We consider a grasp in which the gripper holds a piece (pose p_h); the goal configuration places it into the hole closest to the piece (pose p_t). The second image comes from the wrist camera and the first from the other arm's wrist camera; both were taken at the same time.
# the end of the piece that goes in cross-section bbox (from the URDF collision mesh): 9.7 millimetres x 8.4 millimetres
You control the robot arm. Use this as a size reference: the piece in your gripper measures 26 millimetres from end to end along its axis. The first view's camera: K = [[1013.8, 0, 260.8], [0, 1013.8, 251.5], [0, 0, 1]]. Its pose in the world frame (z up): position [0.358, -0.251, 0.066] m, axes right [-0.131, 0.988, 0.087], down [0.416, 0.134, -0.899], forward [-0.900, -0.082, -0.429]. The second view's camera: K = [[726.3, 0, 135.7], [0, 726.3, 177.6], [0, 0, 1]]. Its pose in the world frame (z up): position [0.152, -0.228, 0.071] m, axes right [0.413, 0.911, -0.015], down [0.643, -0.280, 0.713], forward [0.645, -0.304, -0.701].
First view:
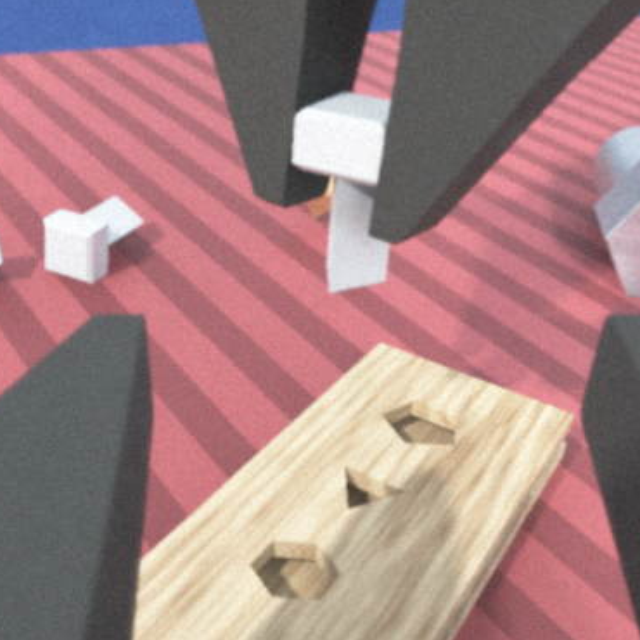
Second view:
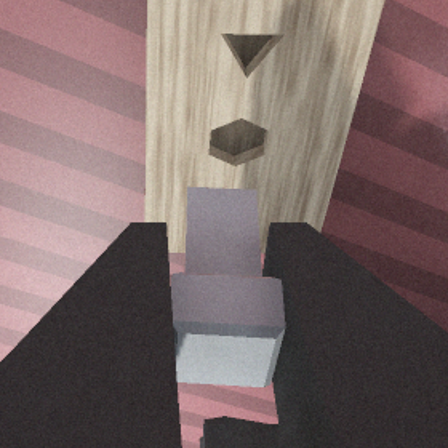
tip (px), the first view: (346, 282)
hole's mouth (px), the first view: (366, 488)
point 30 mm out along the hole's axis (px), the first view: (393, 323)
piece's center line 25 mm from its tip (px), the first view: (360, 116)
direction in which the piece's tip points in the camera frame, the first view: [-0.04, 0.91, 0.40]
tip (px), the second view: (220, 198)
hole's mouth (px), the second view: (250, 49)
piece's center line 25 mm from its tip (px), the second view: (222, 351)
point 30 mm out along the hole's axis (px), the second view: (270, 170)
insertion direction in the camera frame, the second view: [0.01, -0.71, 0.70]
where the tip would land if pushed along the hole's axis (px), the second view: (207, 55)
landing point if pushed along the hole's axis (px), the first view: (320, 474)
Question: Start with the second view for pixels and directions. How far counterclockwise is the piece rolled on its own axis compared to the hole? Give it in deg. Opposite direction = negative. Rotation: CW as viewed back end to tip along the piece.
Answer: 0
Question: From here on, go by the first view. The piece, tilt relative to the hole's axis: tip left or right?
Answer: right
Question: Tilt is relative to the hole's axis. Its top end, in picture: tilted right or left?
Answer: left
